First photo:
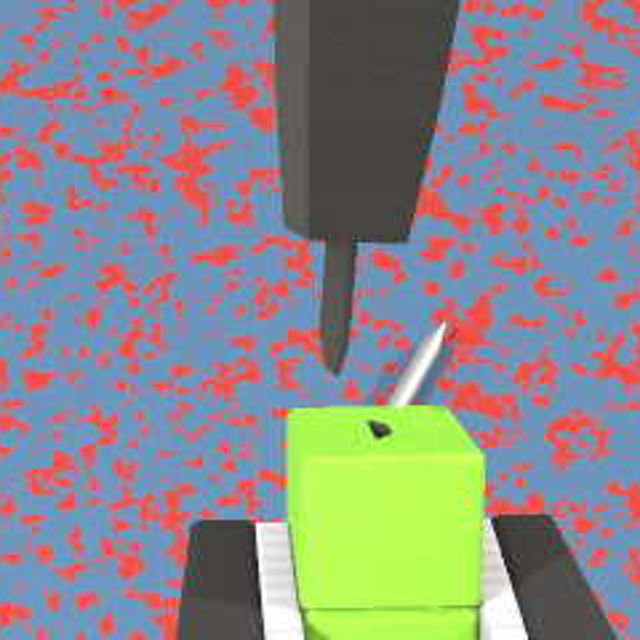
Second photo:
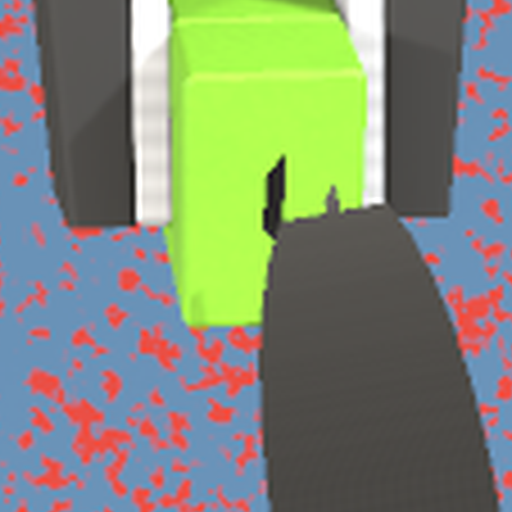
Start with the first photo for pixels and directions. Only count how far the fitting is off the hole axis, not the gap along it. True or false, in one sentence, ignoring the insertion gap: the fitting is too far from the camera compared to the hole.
False, it is not too far from the camera.

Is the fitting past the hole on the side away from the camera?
No

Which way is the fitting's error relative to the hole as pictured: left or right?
Left

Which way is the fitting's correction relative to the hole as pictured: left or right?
Right

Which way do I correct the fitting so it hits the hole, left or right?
right

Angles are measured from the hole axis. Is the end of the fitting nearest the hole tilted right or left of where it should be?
left
